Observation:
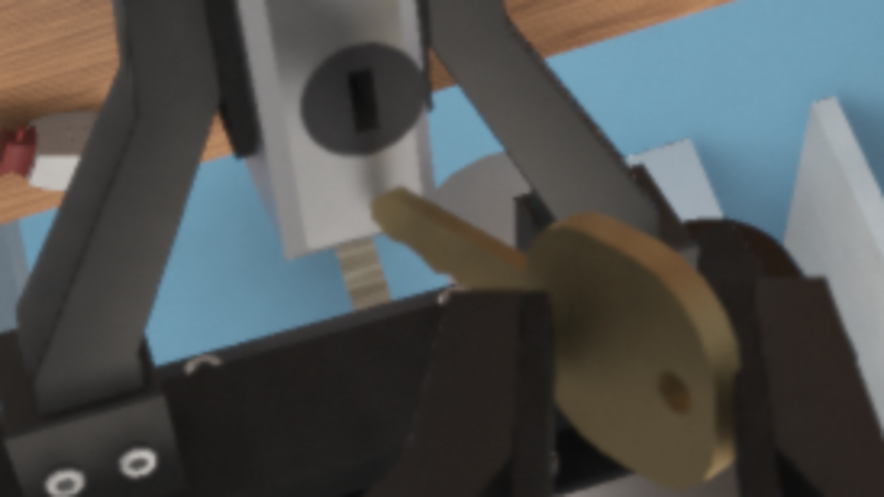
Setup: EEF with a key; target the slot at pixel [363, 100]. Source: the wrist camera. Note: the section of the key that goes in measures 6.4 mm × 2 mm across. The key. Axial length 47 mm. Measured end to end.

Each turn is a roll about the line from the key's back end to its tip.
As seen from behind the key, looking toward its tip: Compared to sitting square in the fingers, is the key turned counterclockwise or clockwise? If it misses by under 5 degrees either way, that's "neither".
neither
